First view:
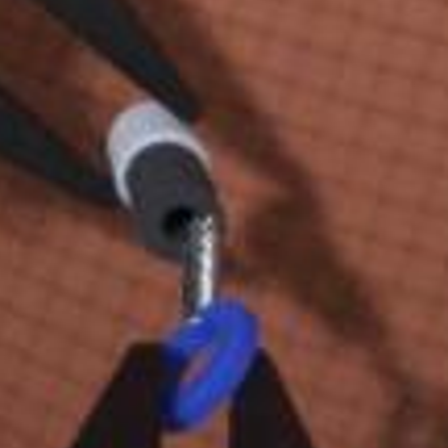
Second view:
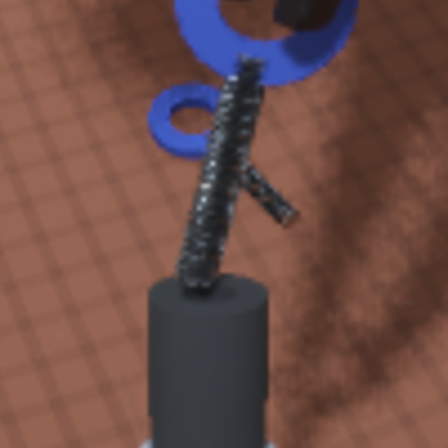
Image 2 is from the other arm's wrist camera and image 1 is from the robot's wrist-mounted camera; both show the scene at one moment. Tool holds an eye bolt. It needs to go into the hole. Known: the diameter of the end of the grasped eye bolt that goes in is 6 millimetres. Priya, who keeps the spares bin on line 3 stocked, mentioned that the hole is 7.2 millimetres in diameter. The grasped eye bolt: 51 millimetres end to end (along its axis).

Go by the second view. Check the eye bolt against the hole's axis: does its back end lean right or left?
right

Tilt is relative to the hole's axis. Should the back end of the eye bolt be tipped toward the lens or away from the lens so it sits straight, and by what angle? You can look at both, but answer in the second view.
Away from the lens, 2°

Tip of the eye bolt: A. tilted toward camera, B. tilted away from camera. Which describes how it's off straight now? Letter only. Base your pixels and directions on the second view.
B

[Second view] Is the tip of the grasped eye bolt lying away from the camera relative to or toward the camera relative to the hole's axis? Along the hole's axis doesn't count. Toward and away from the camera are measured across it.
away

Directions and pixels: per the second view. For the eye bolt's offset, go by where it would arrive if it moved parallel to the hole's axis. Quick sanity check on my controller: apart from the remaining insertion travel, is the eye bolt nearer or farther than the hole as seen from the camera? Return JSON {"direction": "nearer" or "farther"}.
{"direction": "farther"}

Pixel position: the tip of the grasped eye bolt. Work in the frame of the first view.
[203, 229]

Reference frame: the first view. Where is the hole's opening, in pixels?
[181, 224]

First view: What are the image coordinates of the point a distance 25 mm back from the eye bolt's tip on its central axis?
[199, 309]

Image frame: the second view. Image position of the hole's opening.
[208, 293]

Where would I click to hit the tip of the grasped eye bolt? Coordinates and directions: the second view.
[194, 278]

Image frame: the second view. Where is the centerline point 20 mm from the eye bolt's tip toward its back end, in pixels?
[230, 142]

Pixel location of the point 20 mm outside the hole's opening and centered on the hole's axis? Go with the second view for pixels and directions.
[208, 149]

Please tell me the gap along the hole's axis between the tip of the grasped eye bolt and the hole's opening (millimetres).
0.8 mm

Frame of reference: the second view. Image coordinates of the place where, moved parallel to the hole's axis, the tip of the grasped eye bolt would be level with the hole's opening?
[194, 283]

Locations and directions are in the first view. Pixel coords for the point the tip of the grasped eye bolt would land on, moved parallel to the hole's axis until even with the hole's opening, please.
[202, 227]

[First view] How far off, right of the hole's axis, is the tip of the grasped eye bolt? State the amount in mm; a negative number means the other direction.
3.2

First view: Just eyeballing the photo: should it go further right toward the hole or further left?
It should go further left.
